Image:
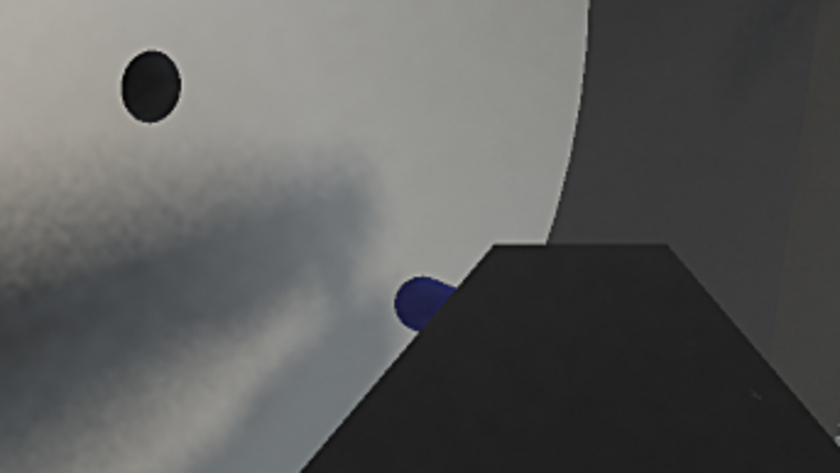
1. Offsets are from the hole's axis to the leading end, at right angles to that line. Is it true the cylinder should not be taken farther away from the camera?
Yes
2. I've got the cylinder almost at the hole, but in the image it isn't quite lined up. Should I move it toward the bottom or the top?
top
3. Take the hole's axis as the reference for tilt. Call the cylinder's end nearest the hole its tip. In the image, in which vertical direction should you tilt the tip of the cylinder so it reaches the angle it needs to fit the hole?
Down
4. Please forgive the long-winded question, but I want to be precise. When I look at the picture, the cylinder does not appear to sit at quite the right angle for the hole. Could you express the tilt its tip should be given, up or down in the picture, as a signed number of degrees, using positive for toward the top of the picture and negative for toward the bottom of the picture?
-5°
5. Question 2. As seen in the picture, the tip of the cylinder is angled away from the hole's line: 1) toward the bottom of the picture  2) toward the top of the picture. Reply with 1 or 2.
2
